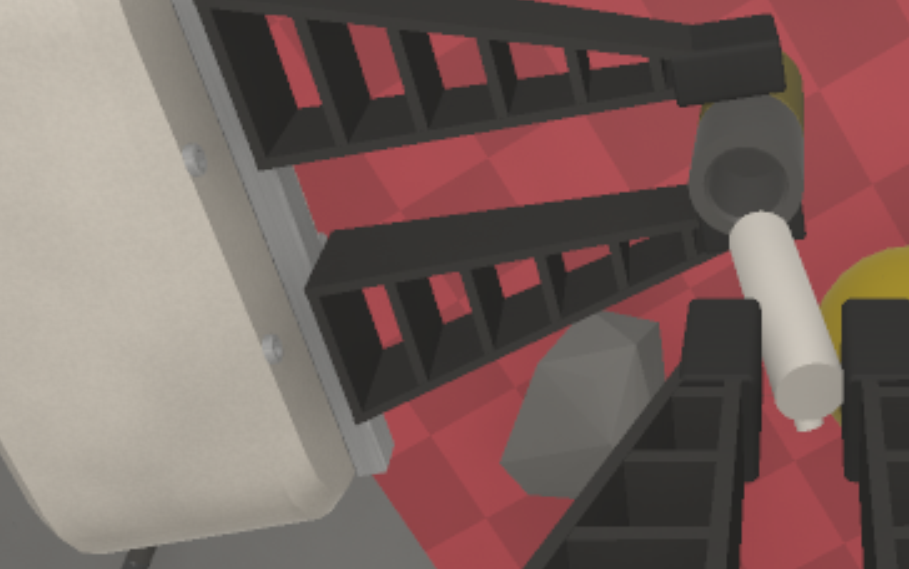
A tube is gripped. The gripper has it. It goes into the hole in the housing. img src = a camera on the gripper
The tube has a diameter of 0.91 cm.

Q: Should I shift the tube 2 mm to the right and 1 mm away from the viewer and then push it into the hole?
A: Not yet. That move goes the wrong way. Swing the tube's back end 12° to the left and 4° toward the viewer, pivoting on its tip. Move the tube 2 mm to the left and 1 mm away from the viewer. Then guide it straight in.
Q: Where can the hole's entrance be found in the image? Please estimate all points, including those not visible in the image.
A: (746, 186)
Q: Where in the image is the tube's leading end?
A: (758, 235)
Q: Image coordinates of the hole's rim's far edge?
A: (743, 220)
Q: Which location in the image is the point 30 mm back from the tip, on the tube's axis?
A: (800, 361)
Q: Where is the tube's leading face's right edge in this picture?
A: (785, 234)
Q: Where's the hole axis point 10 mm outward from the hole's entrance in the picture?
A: (743, 214)
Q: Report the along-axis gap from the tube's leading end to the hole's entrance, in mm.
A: 19 mm
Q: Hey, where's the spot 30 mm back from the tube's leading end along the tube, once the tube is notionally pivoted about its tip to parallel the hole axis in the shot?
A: (751, 347)
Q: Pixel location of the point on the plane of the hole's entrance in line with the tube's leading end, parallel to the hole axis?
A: (761, 180)
